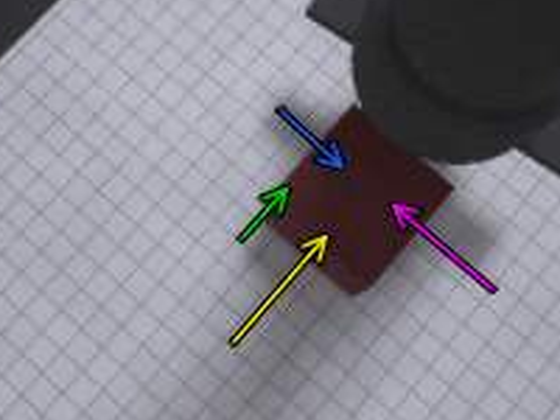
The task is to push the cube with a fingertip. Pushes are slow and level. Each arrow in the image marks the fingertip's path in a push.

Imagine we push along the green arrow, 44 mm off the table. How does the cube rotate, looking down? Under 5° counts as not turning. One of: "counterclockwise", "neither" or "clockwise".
clockwise
